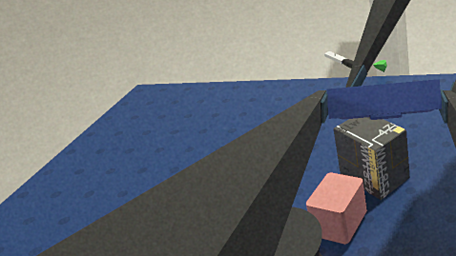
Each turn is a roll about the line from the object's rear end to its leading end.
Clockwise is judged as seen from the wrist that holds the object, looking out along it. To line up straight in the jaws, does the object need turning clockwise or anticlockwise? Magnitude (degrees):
5 degrees clockwise
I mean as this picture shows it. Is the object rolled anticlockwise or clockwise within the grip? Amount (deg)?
5 degrees anticlockwise
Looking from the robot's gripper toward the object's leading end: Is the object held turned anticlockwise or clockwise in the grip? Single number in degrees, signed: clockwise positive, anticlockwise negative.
-5
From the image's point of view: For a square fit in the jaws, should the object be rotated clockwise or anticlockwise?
clockwise
